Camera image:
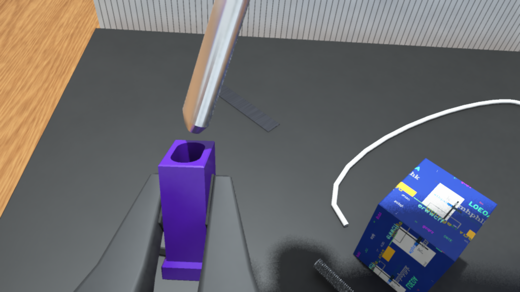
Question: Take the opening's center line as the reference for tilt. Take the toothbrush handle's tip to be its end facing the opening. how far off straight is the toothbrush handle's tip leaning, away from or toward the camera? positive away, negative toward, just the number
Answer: +5.0°
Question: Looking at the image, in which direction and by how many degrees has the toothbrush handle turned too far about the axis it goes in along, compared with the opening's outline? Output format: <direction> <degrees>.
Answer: counterclockwise 27.2
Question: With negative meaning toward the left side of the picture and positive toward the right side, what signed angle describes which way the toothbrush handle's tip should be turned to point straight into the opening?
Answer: +18.3°
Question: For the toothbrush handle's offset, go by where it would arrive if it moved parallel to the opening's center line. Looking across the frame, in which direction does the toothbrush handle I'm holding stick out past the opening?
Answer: To the right.
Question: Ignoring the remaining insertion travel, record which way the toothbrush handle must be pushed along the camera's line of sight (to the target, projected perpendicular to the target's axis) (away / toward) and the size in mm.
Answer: Toward, 5.8 mm
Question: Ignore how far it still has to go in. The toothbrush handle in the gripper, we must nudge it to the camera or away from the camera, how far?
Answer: To the camera, 5.8 mm.
